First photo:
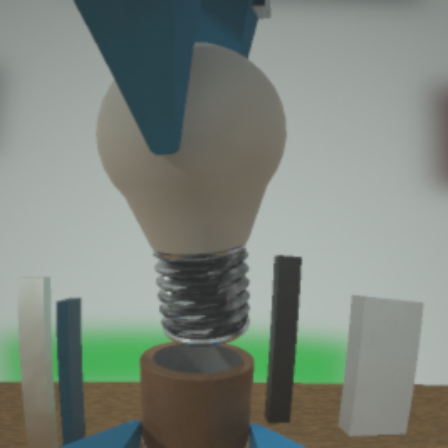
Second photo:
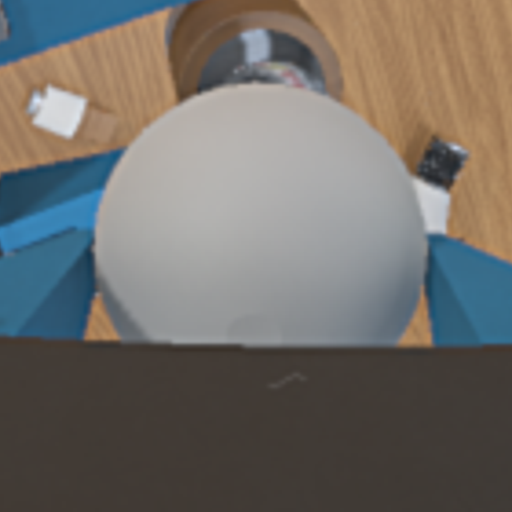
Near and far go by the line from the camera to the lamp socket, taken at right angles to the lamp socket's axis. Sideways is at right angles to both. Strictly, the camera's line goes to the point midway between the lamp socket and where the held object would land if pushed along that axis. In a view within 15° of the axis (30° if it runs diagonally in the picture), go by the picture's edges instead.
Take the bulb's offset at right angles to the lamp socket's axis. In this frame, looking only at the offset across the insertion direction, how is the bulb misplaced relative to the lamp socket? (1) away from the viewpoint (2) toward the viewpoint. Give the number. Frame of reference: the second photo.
1
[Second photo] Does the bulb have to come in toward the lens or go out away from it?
in
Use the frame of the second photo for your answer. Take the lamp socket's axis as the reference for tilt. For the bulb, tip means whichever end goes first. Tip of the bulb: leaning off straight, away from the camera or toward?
Away
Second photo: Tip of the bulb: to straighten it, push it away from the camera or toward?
Toward
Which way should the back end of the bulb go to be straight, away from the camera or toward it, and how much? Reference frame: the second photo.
Away from the camera, 8 degrees.
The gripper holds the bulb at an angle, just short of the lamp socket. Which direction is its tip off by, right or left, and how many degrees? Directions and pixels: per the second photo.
Right, 9 degrees
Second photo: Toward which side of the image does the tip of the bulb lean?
Right
